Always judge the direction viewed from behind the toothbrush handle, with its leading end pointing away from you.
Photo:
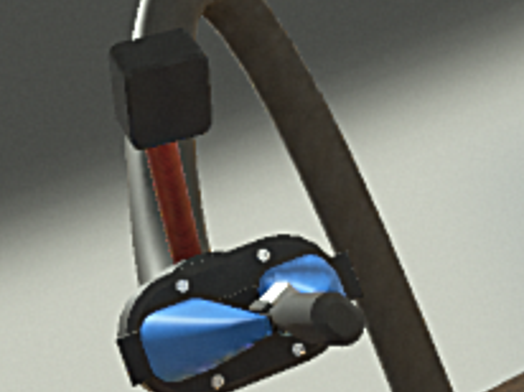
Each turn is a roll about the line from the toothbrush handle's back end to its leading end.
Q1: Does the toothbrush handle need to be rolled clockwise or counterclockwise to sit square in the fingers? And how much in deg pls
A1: counterclockwise, 27 degrees

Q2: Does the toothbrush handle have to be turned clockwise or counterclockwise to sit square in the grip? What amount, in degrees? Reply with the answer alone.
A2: counterclockwise, 27 degrees
